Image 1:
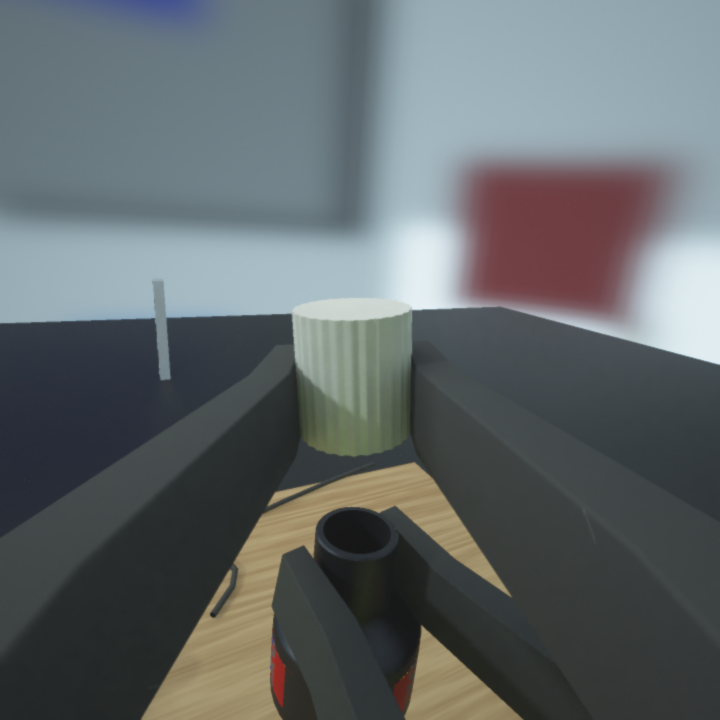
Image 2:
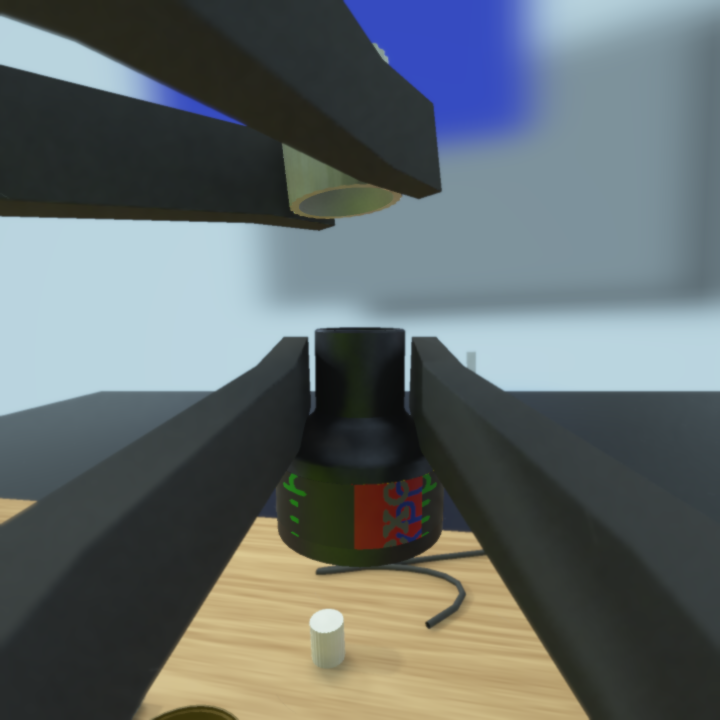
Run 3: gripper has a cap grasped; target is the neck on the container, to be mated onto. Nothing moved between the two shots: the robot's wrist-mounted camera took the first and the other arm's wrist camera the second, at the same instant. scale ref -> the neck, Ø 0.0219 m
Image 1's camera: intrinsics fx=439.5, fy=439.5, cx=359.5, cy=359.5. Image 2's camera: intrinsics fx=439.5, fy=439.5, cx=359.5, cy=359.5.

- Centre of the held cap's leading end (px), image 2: (346, 203)
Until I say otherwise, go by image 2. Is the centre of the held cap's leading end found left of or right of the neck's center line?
Left
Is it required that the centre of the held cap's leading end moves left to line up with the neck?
No
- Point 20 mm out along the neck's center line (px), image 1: (364, 462)
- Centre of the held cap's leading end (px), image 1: (355, 428)
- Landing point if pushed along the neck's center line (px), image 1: (345, 532)
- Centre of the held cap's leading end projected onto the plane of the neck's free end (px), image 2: (346, 328)
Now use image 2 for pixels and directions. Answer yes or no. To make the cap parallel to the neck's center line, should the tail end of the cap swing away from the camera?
No
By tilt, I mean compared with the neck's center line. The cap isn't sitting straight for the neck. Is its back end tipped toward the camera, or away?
Away
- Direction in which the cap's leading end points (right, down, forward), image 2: [0.11, 0.99, 0.07]
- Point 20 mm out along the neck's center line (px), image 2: (359, 243)
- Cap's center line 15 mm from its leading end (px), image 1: (353, 369)
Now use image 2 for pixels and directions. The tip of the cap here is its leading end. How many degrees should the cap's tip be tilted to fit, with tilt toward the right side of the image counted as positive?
-6°
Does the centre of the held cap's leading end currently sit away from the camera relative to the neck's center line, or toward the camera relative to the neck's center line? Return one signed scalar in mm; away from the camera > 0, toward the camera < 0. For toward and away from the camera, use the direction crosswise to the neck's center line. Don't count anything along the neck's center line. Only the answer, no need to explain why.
1.1
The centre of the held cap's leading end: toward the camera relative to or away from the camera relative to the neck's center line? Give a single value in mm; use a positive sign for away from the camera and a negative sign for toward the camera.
1.1
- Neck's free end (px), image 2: (359, 328)
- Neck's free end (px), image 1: (357, 530)
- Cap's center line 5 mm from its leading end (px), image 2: (343, 181)
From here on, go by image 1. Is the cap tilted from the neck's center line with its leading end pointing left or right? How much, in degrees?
7° right
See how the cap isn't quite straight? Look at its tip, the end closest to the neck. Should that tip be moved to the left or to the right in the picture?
Left
